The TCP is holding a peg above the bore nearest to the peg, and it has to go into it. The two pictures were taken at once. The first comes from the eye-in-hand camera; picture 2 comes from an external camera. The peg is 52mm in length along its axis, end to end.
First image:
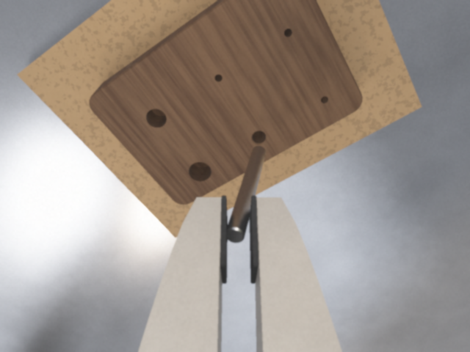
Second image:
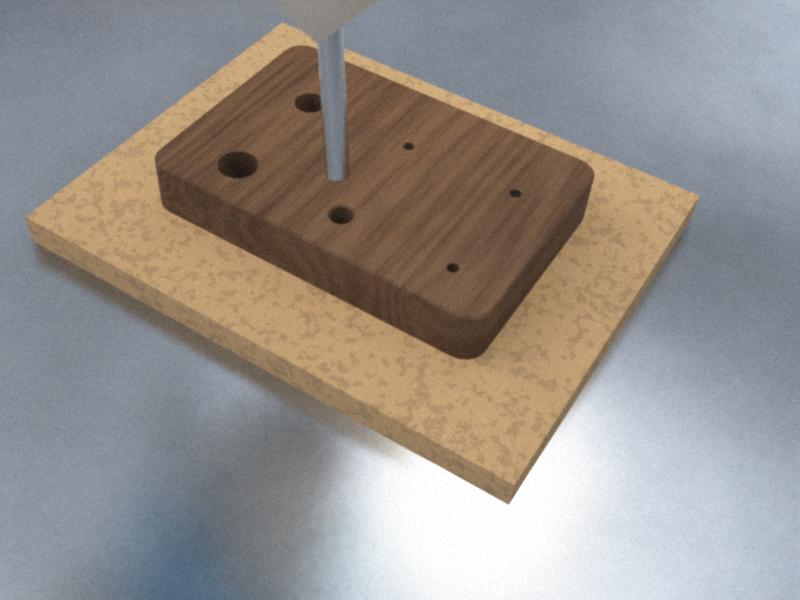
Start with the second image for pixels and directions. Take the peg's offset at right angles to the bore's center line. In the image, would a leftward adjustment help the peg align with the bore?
No
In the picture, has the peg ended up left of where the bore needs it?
Yes
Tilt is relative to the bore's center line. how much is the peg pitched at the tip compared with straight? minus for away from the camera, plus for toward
+11.4°
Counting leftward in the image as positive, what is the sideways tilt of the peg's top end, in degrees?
3.4°
